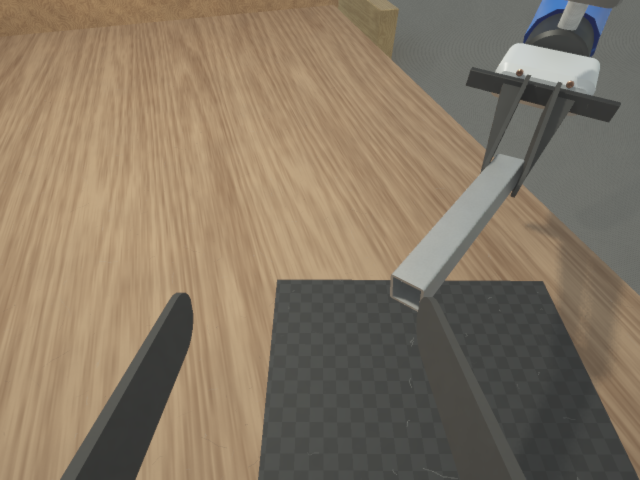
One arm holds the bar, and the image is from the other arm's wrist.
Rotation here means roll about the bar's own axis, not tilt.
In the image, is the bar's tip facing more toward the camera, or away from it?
Toward
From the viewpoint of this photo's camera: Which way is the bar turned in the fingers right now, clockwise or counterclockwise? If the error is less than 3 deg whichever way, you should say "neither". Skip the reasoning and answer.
Counterclockwise
